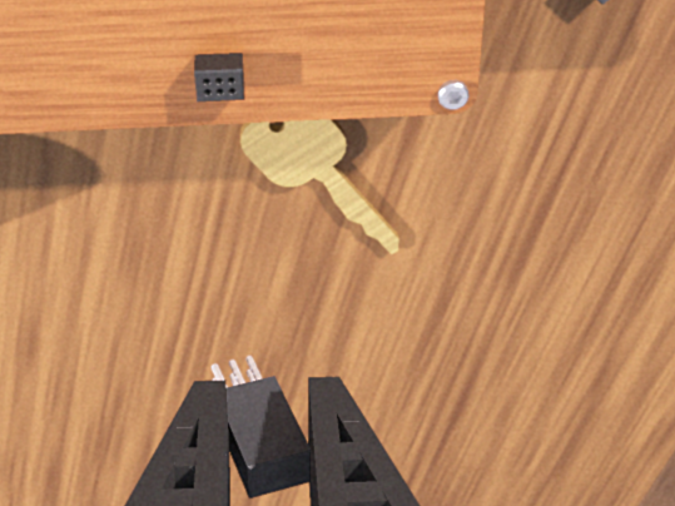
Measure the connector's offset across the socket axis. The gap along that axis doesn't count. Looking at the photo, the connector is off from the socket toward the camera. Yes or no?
Yes

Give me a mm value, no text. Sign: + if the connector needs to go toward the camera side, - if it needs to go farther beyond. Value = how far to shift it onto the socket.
-7.1

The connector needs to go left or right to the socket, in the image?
Left

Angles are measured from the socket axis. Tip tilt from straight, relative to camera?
4° away from the camera.

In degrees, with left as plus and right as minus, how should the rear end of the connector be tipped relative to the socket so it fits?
+17°

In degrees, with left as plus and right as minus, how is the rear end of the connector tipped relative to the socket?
-17°
